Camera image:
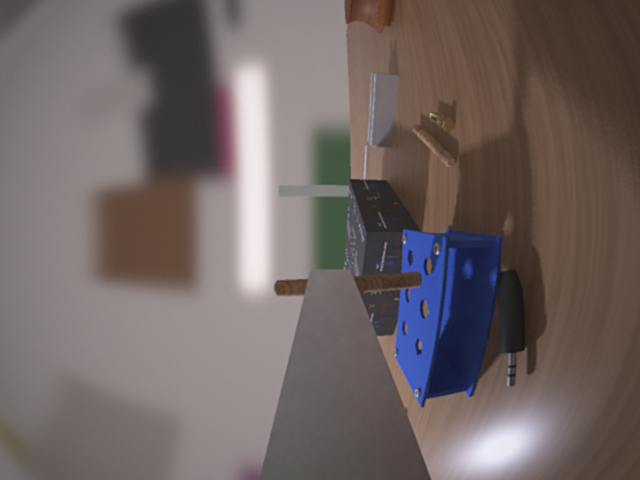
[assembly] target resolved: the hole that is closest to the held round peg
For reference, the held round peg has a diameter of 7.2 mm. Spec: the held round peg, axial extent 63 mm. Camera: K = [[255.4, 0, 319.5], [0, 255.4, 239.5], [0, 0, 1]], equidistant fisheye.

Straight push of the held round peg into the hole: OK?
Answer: No. Tilt the held round peg's rear end 3.1° toward the top of the picture and 3.3° nearer to the camera, pivoting on its tip. Move the held round peg 5.6 mm toward the top of the picture. Then push it straight in.
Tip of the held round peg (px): (420, 279)
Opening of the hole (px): (427, 265)
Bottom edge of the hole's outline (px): (427, 275)
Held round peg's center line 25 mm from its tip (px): (363, 283)
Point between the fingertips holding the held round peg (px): (329, 281)
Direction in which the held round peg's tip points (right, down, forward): [1.00, -0.06, -0.05]
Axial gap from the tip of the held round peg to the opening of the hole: 3.9 mm
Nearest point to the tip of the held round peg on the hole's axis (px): (419, 266)
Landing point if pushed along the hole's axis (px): (428, 278)
